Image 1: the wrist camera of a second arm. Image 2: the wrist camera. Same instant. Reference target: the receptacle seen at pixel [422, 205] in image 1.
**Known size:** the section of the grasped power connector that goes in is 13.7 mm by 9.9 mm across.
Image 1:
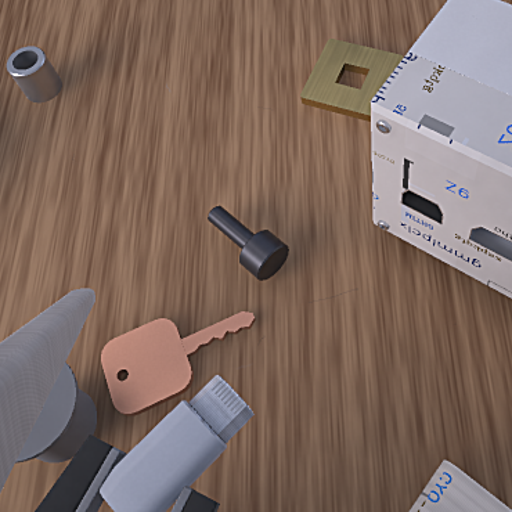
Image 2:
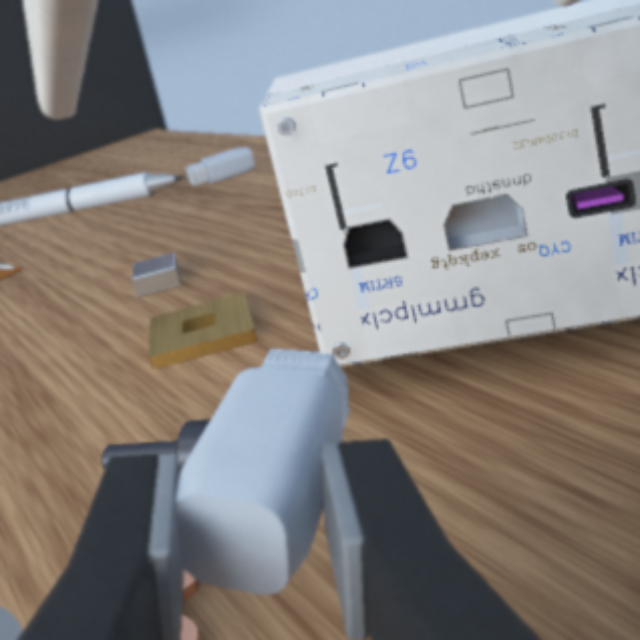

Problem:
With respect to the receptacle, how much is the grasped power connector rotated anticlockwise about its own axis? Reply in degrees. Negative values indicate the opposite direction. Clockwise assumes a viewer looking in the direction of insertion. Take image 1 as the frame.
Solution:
-10
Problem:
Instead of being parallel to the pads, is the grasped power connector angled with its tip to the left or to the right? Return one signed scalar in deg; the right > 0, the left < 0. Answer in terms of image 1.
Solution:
+19
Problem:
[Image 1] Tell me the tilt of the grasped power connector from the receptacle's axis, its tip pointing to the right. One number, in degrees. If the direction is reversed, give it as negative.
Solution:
+10
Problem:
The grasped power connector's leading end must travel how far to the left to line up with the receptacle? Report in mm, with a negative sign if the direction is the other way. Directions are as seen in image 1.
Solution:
-13.4
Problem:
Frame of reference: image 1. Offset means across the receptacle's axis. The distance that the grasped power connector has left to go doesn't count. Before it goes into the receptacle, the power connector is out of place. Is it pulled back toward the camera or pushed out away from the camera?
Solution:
Pulled back
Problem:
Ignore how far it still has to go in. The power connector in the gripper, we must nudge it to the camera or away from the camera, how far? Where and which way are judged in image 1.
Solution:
Away from the camera, 3.6 mm.
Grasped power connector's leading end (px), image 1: (235, 393)
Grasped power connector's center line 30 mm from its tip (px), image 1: (147, 482)
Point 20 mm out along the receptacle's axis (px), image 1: (389, 255)
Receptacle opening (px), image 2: (373, 243)
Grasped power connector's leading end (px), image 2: (303, 379)
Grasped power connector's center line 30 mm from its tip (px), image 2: (250, 498)
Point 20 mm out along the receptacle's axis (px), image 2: (376, 272)
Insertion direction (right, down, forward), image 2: [0.18, -0.27, 0.95]
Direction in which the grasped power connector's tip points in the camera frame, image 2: [0.34, -0.30, 0.89]
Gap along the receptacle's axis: 78.4 mm
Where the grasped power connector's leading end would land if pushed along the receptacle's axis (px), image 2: (318, 226)
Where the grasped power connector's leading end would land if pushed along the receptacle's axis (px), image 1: (389, 176)
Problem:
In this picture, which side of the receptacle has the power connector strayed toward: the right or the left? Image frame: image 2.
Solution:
It has strayed toward the left.
